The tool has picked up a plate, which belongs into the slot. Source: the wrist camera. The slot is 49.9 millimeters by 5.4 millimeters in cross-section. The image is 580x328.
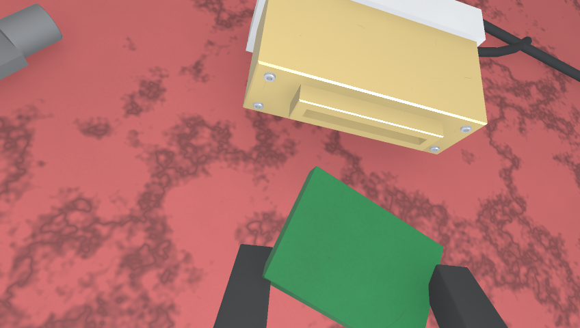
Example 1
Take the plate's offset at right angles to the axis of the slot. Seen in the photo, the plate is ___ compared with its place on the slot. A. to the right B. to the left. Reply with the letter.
A
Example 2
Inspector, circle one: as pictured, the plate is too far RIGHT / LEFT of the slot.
Right
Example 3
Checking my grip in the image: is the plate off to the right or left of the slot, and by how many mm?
Right, 4 mm
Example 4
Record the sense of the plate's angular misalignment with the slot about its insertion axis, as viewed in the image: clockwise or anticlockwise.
clockwise
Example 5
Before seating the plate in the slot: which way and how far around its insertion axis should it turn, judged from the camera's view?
counterclockwise 5.7°
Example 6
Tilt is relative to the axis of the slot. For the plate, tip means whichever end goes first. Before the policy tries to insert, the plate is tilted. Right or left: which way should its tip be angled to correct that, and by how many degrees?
Left, 16.0 degrees
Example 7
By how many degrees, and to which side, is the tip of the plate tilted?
16.0° to the right
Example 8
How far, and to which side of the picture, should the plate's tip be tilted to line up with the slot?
16.0° to the left
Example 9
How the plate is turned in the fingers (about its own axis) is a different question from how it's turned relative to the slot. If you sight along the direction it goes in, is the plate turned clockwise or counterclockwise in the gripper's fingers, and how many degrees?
Clockwise, 18.9 degrees
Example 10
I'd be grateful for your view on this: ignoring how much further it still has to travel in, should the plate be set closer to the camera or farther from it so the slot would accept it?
farther
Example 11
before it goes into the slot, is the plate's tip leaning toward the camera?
no
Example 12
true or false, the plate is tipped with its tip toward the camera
false
